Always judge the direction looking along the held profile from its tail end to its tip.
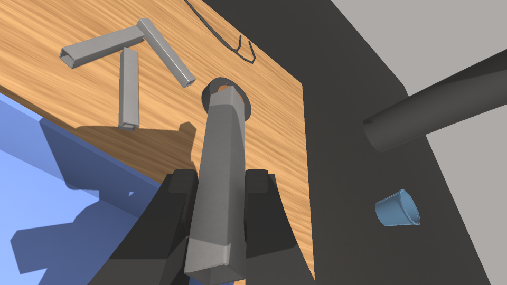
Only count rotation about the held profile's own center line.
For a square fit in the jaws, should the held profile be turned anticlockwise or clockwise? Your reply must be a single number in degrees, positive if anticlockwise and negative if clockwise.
-25.0
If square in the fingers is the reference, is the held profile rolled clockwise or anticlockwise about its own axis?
Anticlockwise
